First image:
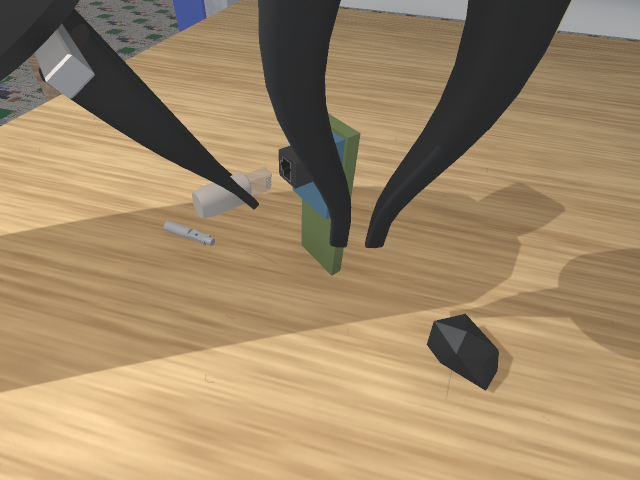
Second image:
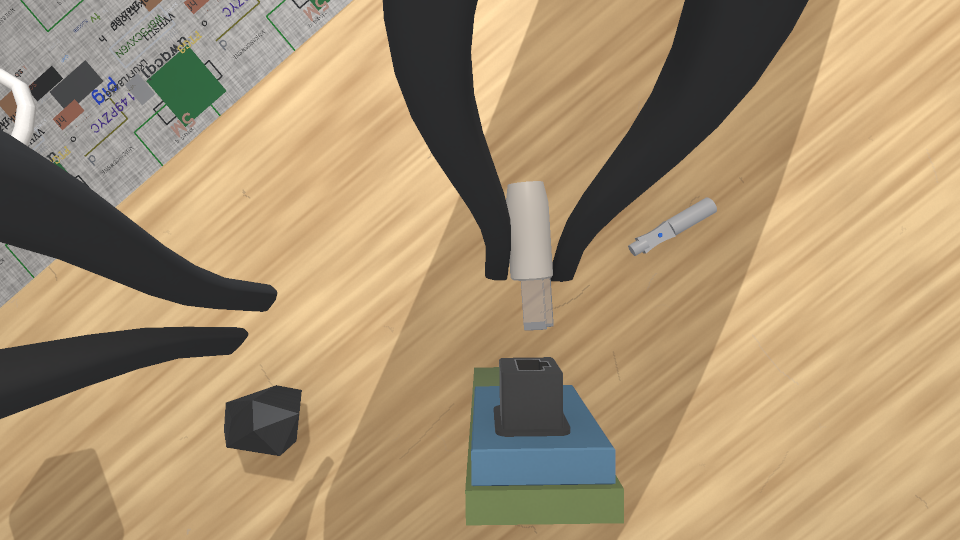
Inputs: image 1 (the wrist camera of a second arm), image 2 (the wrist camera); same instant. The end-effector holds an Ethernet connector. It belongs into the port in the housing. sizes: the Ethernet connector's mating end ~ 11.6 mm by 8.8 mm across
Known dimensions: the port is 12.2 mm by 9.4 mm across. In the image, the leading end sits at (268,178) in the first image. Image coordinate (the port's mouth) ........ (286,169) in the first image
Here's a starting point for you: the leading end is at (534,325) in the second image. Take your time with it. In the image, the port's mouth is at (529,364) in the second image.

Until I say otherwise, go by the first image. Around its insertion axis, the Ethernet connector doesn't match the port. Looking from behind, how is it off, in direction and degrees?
Clockwise by 5°
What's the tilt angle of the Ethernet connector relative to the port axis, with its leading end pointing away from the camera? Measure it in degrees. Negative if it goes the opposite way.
+4
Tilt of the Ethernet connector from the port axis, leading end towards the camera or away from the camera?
Away
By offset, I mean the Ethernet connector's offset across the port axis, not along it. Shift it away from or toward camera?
Toward
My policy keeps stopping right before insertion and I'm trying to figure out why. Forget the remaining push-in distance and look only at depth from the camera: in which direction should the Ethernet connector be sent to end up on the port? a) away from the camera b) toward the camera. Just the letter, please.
b
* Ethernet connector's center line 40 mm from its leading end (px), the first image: (202,203)
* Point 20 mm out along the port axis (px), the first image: (256,181)
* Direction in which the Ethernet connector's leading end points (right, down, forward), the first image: [0.75, -0.41, 0.52]
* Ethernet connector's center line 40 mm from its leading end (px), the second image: (525,193)
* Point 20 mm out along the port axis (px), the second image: (528,298)
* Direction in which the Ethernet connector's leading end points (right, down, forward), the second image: [0.08, 0.99, 0.09]
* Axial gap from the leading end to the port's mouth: 11.1 mm
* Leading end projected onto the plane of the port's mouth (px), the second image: (535,361)
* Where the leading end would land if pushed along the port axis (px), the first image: (284,172)
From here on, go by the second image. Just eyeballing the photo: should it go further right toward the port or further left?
It should go further left.
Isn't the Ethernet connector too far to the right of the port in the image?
Yes
